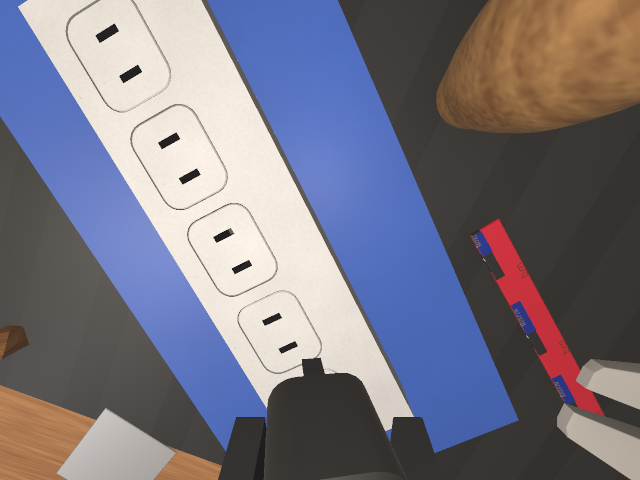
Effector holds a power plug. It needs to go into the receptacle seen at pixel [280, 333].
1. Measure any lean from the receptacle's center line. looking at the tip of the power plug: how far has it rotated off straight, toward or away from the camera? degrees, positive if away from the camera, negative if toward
+4°
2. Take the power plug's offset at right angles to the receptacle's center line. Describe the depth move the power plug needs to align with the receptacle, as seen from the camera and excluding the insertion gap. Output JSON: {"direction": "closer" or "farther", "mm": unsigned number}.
{"direction": "closer", "mm": 7.1}
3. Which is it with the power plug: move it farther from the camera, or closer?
Move it closer to the camera, 7.1 mm.
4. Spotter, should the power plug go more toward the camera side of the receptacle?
Yes
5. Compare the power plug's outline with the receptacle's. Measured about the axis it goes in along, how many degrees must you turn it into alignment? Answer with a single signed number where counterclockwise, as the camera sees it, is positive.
+26 degrees
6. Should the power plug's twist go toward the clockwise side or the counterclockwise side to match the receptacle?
counterclockwise
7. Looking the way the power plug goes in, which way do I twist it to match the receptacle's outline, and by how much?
Counterclockwise, 26°
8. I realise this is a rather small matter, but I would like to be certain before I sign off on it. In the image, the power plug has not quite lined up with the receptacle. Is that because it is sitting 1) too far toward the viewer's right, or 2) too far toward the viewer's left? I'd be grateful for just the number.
1
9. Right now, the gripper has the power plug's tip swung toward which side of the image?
Left
